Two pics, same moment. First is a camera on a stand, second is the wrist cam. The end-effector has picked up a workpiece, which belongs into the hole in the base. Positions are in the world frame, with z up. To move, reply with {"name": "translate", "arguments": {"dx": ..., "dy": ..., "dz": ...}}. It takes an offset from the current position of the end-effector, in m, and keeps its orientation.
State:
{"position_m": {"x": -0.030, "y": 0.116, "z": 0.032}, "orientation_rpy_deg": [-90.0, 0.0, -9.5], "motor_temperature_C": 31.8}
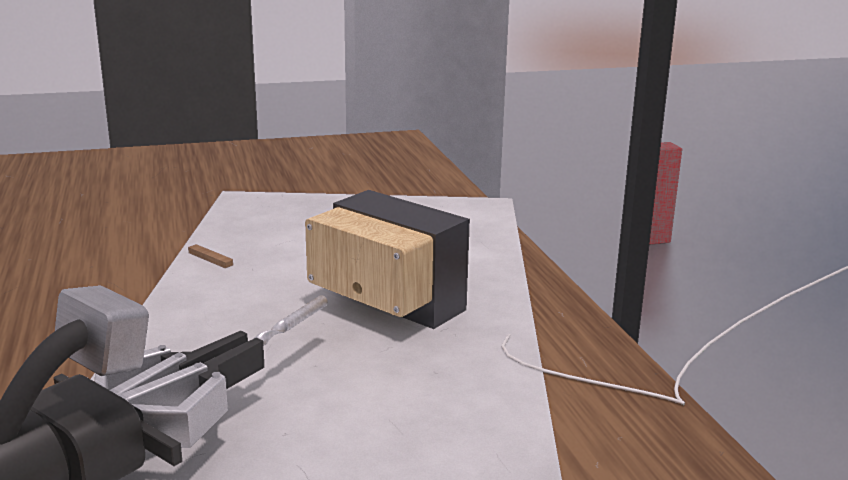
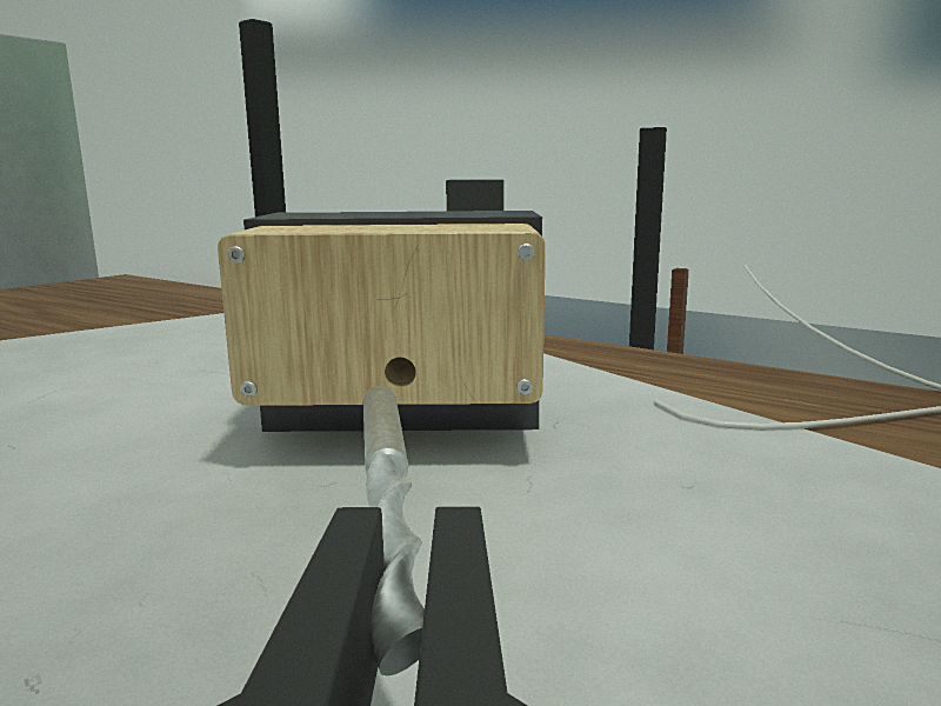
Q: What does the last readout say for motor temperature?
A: 31.8 C

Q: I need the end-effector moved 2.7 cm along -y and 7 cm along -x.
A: {"name": "translate", "arguments": {"dx": -0.070, "dy": -0.027, "dz": 0.000}}
